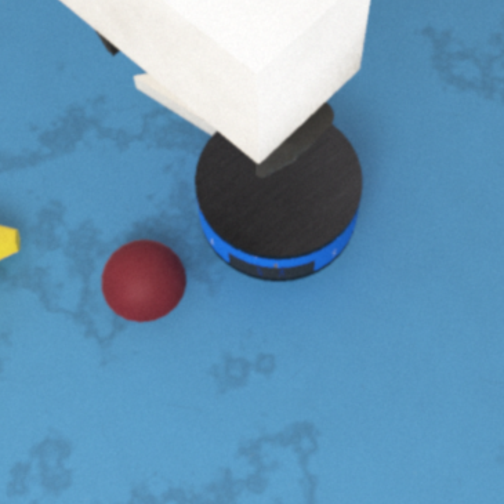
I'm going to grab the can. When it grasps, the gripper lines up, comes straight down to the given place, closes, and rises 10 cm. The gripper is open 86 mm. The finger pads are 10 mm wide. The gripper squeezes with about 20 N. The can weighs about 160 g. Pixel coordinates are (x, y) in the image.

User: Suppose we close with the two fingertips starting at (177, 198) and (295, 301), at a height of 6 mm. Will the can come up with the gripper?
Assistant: No
